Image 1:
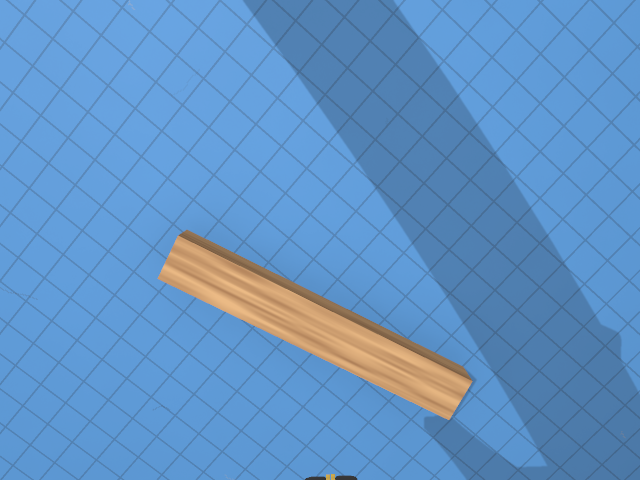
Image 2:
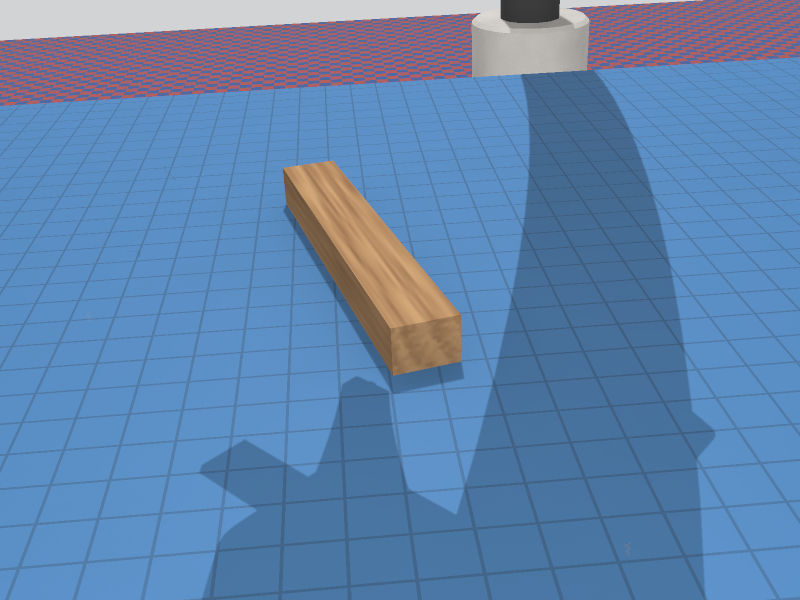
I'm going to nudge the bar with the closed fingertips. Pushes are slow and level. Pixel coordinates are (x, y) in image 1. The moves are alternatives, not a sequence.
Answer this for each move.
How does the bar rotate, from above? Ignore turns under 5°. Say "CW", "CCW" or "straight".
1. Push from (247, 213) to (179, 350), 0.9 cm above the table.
CCW
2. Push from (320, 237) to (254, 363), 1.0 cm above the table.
CCW
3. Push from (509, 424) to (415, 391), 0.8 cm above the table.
straight
